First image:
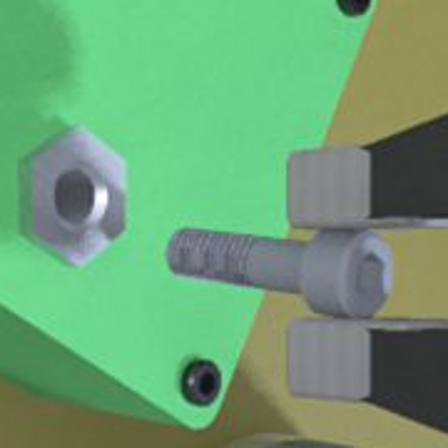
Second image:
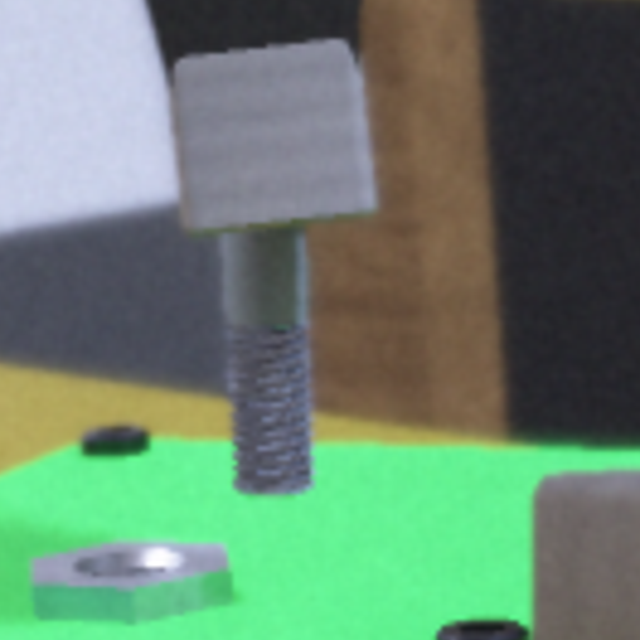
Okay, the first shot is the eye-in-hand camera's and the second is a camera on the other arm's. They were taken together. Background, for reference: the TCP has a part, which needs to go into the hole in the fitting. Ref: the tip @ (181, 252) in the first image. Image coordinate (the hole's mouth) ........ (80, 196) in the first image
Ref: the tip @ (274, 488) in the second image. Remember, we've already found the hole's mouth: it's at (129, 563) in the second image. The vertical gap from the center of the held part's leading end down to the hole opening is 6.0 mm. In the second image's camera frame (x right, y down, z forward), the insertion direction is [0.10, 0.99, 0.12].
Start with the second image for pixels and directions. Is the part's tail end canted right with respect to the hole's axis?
yes

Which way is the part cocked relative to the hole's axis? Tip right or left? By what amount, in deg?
left, 2°

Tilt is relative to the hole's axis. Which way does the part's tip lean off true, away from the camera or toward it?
Away

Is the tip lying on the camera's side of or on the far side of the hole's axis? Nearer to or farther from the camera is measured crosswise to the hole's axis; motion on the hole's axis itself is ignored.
camera's side

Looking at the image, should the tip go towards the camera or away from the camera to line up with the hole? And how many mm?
away, 6 mm
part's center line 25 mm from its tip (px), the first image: (362, 275)
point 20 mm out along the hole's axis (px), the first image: (207, 198)
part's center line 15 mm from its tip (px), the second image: (265, 278)
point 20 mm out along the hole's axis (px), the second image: (105, 291)
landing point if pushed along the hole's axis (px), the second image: (281, 572)
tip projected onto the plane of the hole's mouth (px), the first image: (145, 249)

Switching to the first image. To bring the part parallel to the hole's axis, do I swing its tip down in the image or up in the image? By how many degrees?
down, 3°

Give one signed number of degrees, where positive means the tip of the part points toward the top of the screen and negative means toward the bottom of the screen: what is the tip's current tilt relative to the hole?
3

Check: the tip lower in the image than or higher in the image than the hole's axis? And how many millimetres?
lower, 6 mm

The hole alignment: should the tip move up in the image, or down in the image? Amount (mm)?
up, 6 mm
